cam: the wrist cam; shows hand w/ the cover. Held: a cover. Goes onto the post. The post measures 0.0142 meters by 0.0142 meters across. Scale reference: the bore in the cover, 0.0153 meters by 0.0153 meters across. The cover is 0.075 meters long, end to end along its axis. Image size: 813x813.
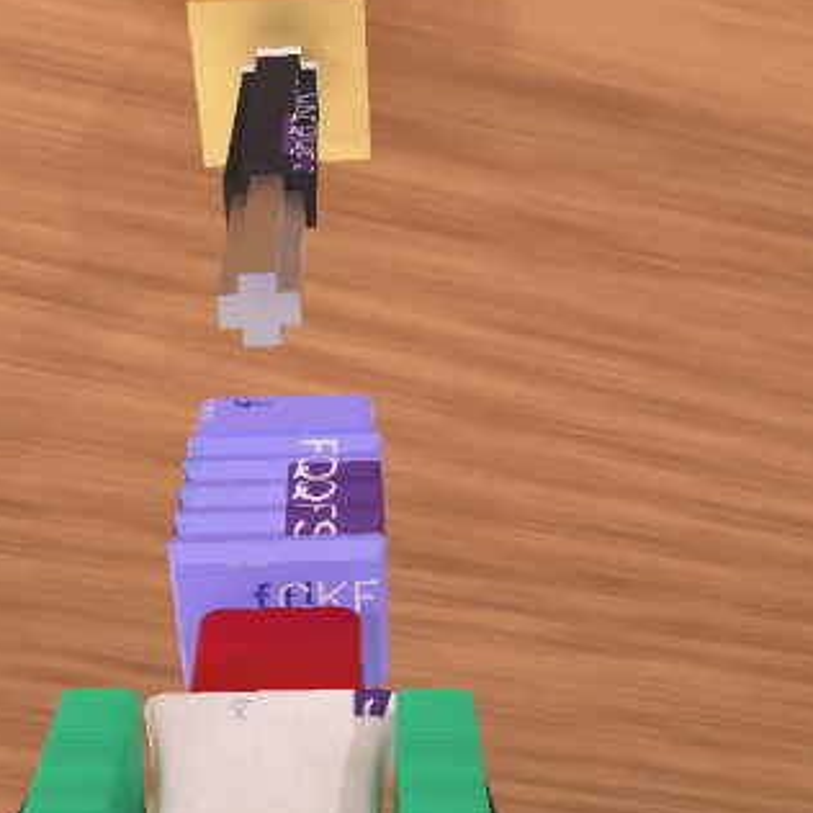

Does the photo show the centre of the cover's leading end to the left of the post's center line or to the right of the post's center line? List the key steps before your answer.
Leading end at (290, 466), post at (259, 310)
Gap along the axis ≈ 45.3 mm
Pushed straight on, it lands at (297, 309)
Its miss has a component of 38.0 px to the right
Scale that way ≈ 5.84 px/mm
Offset = 38.0 / 5.84 = 6.5 mm
So: right
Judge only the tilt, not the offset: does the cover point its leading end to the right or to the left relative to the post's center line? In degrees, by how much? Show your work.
Leading end at (290, 466)
50 mm back along its center line: (272, 747)
If it were straight, that would be at (278, 745)
The difference has a component of 5.8 px to the left
At about 9.42 px/mm, that's 5.8 / 9.42 = 0.6 mm
Its rear end leans asin(0.6 / 50) = 1° that way, so its leading end points to the right
So: right, 1°
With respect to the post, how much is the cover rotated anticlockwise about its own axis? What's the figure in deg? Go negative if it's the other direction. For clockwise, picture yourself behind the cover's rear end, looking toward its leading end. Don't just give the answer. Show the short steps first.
Across its leading end, its midline runs from (206, 468) to (375, 464)
Matched to the post, that would run from (206, 469) to (375, 462)
So it's rolled about 1° clockwise
So: -1
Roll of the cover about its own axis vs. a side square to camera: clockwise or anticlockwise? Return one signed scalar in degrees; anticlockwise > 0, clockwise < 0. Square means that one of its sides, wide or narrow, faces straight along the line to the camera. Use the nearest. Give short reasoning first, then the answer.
Across its leading end, its midline runs from (206, 468) to (375, 464)
Square to the camera, that would run from (206, 461) to (375, 471)
So it's rolled about 6° anticlockwise
So: 6
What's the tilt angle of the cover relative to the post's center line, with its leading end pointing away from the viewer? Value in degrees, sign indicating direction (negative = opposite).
0
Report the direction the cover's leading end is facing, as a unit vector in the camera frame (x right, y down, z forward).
[0.00, -0.48, 0.88]
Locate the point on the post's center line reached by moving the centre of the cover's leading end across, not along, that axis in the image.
(244, 467)
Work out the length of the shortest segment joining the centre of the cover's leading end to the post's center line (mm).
6.5 mm
